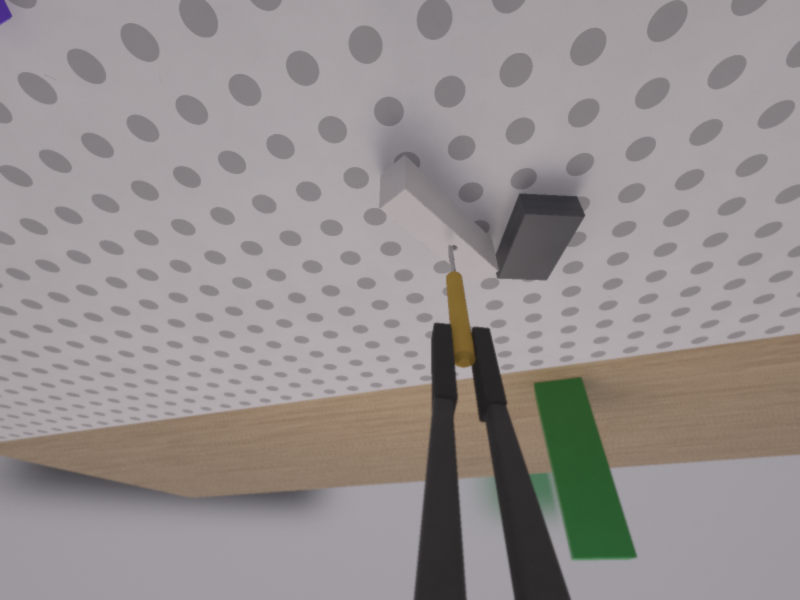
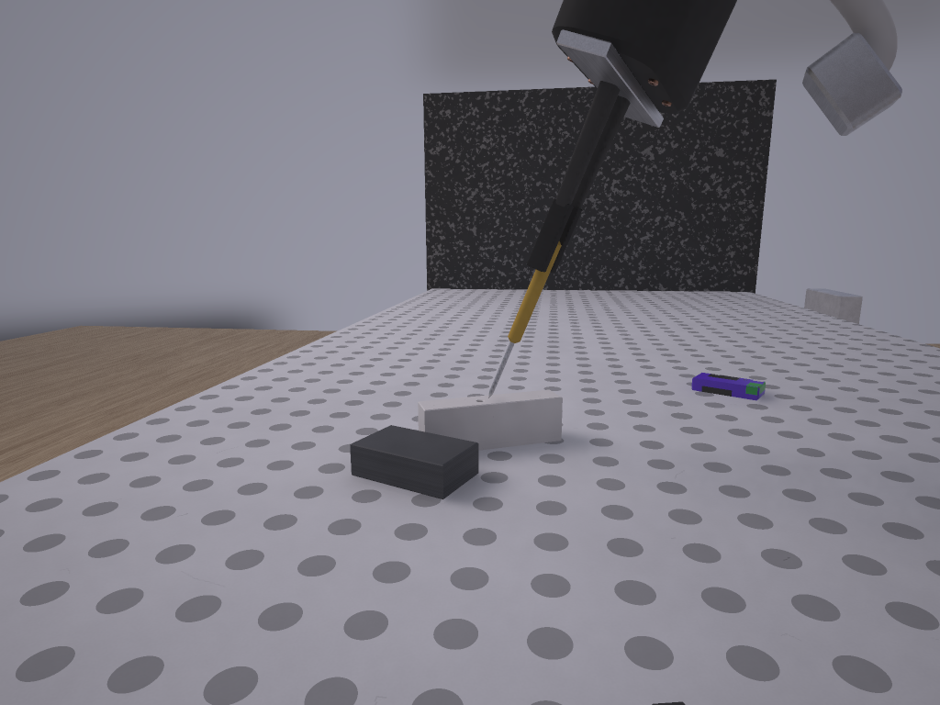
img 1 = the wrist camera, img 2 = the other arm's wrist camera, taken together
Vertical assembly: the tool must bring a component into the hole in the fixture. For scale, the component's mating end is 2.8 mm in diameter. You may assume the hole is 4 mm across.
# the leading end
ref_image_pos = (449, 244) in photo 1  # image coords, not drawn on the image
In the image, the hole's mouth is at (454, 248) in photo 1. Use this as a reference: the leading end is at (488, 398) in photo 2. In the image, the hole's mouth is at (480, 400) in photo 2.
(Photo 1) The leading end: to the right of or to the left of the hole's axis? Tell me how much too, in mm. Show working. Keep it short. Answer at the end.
Leading end at (449, 244), hole at (454, 248)
Gap along the axis ≈ 1.4 mm
Pushed straight in, it lands at (449, 242)
Its miss has a component of 3.7 px to the left
Scale that way ≈ 1.75 px/mm
Offset = 3.7 / 1.75 = 2.1 mm
=> 2.1 mm left
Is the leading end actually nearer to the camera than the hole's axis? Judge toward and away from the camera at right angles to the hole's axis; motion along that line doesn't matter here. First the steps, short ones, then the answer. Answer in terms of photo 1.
Photo 1: leading end at (449, 244), hole at (454, 248)
Photo 2: leading end at (488, 398), hole at (480, 400)
Let g be the gap along the axis, d the offset away from photo 1's camera, and s the offset to the right in photo 1
s ≈ -2.1 mm
In photo 1 it looks -2.3 mm out along the axis: 0.73 g + 0.69 d = -2.3
In photo 2 it looks 5.1 mm across the axis (right is positive): -0.97 d - 0.25 s = 5.1
Solving: g = 1.3 mm, d = -4.7 mm
=> Yes
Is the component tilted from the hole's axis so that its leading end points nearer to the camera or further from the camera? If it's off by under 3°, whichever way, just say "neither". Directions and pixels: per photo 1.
Further
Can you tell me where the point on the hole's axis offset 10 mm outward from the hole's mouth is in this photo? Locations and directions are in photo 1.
(455, 260)
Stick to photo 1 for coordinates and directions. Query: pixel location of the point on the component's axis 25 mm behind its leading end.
(452, 264)
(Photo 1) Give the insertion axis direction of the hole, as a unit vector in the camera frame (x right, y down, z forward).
[0.00, -0.81, 0.59]
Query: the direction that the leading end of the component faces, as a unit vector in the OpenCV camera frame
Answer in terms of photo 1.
[0.06, -0.53, 0.85]
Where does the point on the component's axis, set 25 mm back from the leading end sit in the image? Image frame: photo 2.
(504, 361)
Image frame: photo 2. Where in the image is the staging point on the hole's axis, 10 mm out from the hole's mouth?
(480, 384)
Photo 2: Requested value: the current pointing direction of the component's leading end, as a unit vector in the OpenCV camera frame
[-0.36, 0.89, 0.29]
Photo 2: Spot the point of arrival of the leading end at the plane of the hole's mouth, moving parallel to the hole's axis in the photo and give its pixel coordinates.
(488, 400)
